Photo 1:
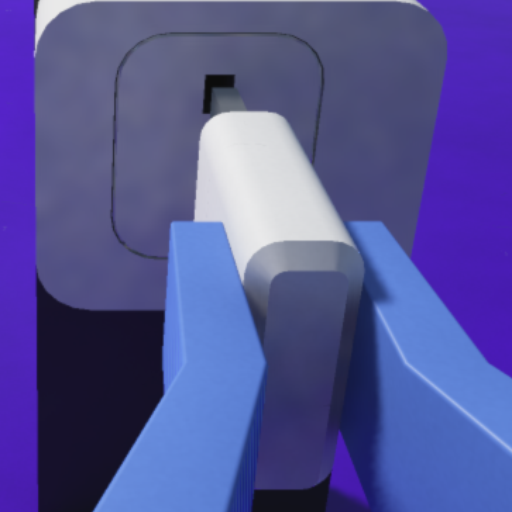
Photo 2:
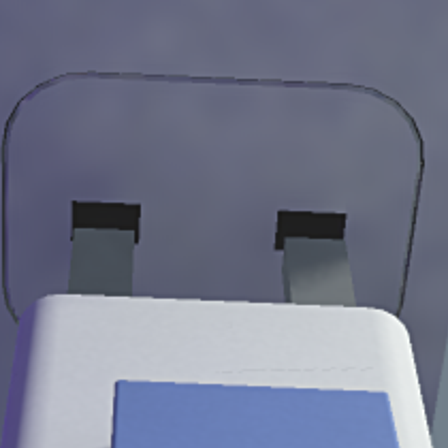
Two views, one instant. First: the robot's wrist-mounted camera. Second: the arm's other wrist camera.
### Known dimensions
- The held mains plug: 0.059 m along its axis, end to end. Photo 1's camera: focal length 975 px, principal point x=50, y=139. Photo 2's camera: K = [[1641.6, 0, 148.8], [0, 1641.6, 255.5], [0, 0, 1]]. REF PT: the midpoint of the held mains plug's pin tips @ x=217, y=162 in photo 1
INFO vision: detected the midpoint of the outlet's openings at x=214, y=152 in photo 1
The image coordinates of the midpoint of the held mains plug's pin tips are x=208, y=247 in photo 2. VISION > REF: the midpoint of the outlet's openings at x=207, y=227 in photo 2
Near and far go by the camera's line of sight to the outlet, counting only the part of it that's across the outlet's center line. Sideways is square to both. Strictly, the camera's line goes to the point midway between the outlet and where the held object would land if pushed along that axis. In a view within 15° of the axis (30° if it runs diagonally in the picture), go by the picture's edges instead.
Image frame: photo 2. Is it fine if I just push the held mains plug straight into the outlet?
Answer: Yes. It's lined up and straight, so slide it straight in.
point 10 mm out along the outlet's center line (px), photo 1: x=223, y=178
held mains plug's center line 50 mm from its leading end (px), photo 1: x=279, y=340
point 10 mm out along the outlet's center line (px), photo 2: x=209, y=277
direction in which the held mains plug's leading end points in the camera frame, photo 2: [0.02, -0.53, 0.85]
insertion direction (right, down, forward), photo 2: [0.02, -0.53, 0.85]
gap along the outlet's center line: 4 mm
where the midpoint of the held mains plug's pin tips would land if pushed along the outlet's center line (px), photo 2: x=208, y=227
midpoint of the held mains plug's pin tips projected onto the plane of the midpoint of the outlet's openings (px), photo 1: x=214, y=152
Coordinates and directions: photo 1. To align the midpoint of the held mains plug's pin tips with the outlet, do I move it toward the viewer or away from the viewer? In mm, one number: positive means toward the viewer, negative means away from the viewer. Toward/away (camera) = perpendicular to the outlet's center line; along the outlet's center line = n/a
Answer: 0
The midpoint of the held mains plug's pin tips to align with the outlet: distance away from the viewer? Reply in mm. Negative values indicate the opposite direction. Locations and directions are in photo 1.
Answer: 0
